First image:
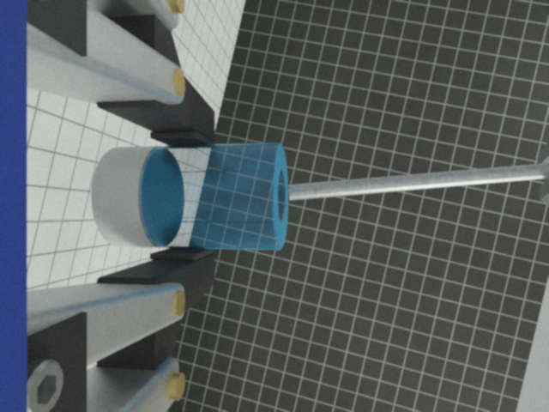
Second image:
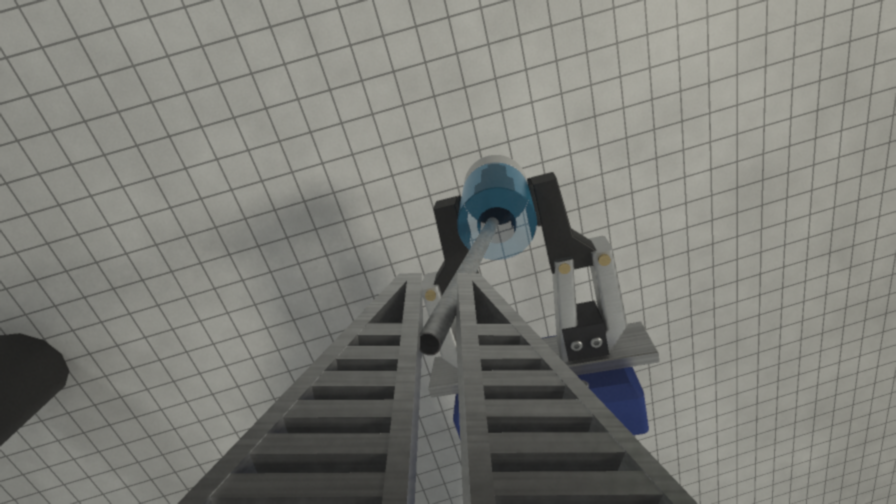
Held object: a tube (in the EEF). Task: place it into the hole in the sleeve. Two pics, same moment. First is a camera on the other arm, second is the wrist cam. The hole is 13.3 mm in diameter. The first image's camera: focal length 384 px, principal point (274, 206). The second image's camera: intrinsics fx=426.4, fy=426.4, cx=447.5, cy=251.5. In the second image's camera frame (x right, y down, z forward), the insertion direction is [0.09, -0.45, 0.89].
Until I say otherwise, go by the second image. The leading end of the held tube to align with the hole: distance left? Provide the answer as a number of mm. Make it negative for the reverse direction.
-1.4
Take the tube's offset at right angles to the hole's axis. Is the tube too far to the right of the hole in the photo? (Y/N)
N
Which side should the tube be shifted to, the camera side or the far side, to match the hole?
The far side, 1.5 mm.
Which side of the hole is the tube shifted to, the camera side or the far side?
The camera side, 1.5 mm.
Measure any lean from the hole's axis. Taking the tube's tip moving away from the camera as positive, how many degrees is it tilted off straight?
10°
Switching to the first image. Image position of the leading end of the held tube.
(288, 192)
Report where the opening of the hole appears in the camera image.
(281, 196)
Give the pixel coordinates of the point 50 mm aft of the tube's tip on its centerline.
(480, 176)
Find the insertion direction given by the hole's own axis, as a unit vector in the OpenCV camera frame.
[-0.99, 0.00, 0.16]
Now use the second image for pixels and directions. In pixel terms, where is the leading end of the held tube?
(492, 223)
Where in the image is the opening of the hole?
(496, 225)
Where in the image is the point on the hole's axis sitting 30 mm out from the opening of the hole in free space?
(498, 268)
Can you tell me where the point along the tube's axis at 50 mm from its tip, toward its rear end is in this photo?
(465, 274)
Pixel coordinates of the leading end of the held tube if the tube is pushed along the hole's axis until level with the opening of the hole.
(492, 221)
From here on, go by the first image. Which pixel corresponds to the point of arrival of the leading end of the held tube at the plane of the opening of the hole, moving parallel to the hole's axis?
(282, 192)
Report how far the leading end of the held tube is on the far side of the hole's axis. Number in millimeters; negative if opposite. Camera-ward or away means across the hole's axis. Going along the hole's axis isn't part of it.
1.8
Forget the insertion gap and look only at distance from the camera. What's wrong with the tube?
Too far from the camera.
